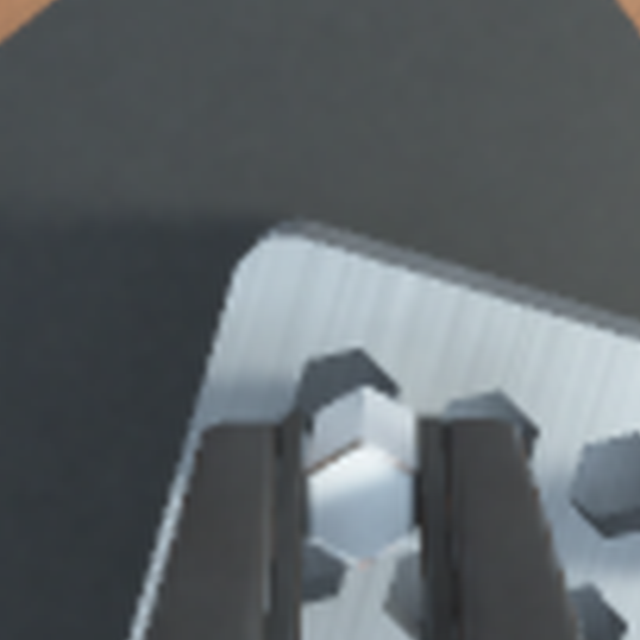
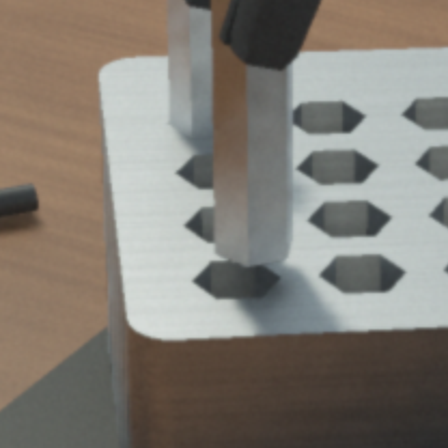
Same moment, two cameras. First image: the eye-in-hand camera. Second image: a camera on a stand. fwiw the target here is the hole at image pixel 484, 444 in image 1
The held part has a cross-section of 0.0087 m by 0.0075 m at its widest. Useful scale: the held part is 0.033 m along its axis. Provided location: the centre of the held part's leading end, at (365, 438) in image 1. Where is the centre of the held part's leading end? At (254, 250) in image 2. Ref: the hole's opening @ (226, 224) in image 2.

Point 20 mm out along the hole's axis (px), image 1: (499, 482)
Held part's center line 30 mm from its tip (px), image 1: (360, 497)
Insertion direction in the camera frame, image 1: [-0.01, -0.17, 0.98]
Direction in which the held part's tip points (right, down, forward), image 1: [0.00, -0.17, 0.99]
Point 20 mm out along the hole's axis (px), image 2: (224, 52)
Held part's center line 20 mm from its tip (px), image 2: (252, 76)
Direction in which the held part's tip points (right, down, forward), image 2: [-0.06, 0.83, 0.55]
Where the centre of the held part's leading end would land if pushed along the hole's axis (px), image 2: (254, 267)
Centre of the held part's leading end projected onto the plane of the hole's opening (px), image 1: (365, 435)
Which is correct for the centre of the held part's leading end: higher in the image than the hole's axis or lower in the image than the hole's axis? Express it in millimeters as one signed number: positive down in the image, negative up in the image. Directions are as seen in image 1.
-0.8
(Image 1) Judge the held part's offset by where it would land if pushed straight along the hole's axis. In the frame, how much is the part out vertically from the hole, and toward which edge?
0.8 mm, toward the top edge
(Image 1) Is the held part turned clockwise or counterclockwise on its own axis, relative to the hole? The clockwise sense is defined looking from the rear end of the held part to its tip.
Counterclockwise
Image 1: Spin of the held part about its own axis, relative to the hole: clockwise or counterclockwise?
Counterclockwise
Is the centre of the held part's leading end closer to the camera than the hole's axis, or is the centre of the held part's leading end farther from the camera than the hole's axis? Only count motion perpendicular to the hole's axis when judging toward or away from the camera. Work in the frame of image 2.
Closer
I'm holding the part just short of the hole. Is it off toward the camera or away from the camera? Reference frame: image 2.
It's off toward the camera.
